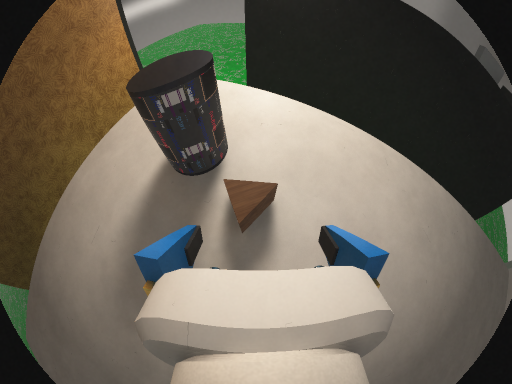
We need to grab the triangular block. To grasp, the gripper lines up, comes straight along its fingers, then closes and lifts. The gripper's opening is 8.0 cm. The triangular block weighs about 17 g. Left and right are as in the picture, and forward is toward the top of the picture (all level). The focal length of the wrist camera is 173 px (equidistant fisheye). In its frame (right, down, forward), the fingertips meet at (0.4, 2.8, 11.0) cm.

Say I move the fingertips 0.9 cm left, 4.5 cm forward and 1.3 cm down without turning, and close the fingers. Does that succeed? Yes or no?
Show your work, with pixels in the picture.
Open fingertips: (202, 183) and (297, 184)
Their height above the table: 3.1 cm
Way in: clear.
The fingers overlap it by 1.1 cm from their tips.
Width at the pads: 4.4 cm
Once gripped, the pads press on it head-on.
Weight: about 17 g
Center of mass: (247, 202)
The pads can hold that.
Answer: Yes

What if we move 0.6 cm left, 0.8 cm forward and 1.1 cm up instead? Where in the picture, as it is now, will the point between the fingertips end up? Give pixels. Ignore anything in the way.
(251, 218)

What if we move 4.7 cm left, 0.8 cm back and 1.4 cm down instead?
(198, 248)

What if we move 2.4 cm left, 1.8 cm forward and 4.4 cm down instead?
(233, 225)

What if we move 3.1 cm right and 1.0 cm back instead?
(307, 248)
